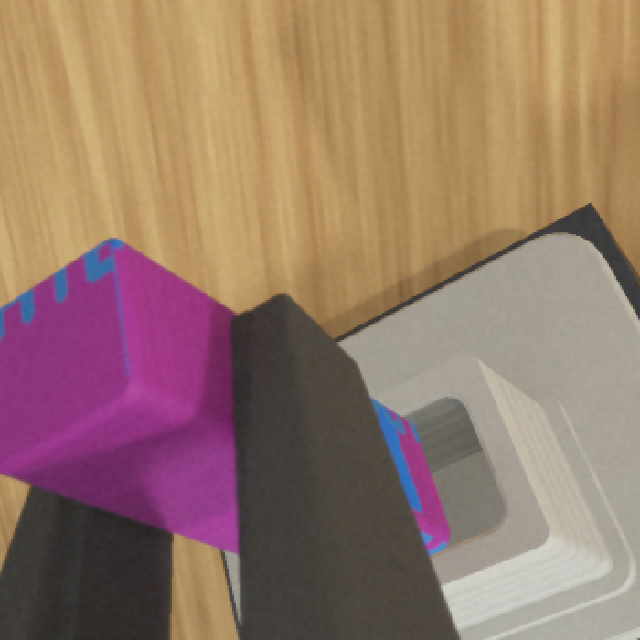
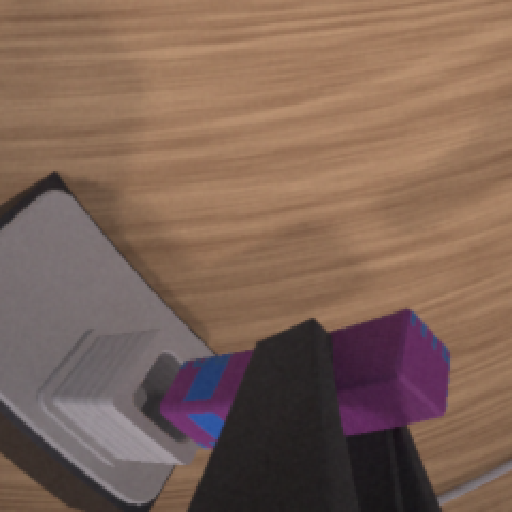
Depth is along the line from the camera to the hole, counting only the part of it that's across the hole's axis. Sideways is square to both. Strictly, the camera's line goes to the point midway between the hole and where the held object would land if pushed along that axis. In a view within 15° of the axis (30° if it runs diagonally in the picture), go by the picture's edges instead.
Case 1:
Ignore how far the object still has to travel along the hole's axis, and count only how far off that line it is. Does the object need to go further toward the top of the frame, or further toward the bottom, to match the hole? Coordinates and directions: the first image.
Further toward the top
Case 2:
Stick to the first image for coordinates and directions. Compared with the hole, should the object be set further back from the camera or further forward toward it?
Further back
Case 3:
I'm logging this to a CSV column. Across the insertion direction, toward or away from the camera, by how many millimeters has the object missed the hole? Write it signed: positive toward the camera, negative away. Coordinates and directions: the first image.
1.4
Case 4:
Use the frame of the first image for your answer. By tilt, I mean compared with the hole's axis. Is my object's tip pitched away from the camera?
No.
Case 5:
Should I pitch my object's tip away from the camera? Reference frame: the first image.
Yes.
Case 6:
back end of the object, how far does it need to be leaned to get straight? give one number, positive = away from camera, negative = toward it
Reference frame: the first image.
-2°
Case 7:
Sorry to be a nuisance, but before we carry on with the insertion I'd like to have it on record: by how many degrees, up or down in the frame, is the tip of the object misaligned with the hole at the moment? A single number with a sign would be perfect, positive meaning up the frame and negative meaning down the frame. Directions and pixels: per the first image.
-2°
